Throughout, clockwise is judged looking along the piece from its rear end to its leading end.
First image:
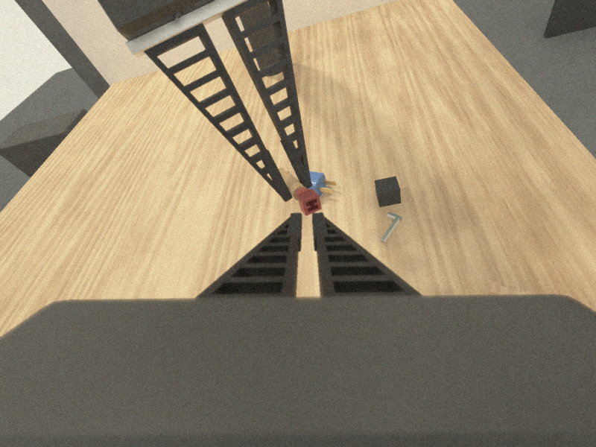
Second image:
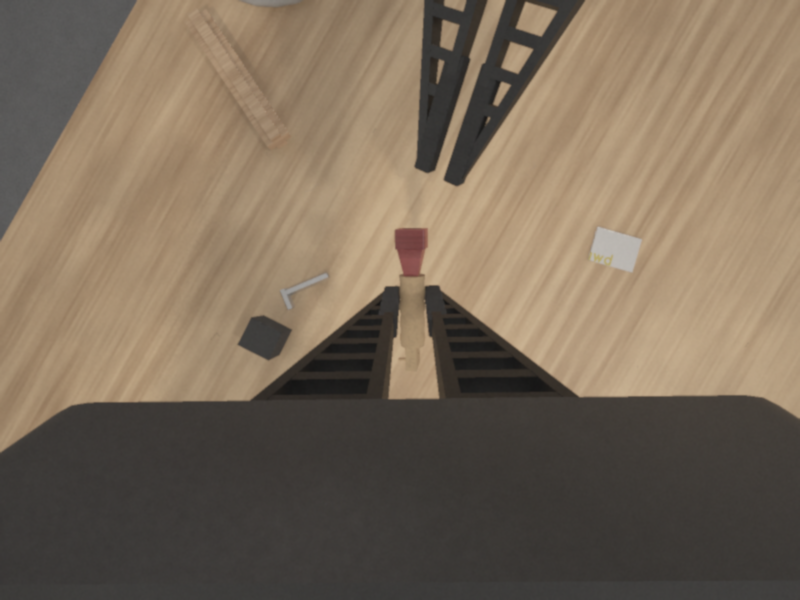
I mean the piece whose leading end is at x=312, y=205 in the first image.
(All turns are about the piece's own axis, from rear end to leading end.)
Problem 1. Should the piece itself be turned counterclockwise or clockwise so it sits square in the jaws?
Clockwise
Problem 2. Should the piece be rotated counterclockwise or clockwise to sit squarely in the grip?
Clockwise
